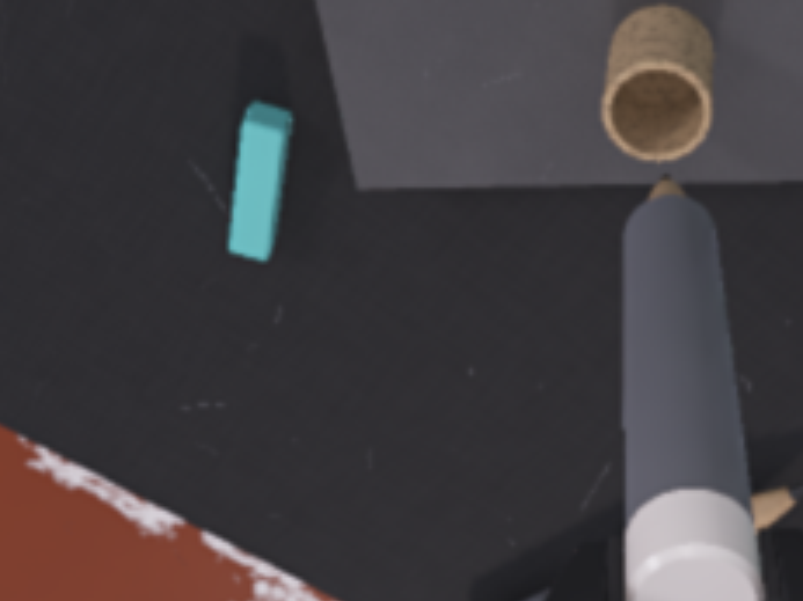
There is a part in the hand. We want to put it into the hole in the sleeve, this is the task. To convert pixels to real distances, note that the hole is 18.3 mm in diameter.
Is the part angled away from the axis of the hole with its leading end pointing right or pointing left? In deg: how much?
left, 3°

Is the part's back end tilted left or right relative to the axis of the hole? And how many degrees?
right, 3°

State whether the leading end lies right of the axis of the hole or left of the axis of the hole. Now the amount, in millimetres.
right, 2.6 mm

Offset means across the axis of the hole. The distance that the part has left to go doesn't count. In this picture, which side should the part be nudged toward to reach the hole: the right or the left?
It should be nudged toward the left.

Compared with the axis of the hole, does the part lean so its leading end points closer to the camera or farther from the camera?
farther

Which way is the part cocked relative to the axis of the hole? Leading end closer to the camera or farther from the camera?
farther

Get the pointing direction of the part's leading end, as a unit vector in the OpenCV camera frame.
[0.01, -0.59, 0.80]

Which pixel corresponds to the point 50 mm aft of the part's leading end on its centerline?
(673, 296)

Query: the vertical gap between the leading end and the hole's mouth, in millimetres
14.1 mm

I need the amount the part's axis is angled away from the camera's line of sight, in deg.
22°

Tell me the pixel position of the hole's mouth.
(657, 113)

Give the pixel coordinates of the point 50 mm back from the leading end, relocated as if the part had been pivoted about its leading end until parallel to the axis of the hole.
(654, 342)

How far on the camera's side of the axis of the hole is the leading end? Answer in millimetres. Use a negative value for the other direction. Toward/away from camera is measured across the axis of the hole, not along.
-5.4

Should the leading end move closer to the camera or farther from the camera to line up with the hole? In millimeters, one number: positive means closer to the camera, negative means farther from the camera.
5.4

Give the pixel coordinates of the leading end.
(665, 177)

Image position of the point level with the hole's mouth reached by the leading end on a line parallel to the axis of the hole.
(668, 138)

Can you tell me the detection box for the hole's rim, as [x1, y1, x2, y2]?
[610, 69, 703, 154]

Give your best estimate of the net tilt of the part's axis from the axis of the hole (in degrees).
11°

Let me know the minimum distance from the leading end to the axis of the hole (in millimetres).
6.0 mm
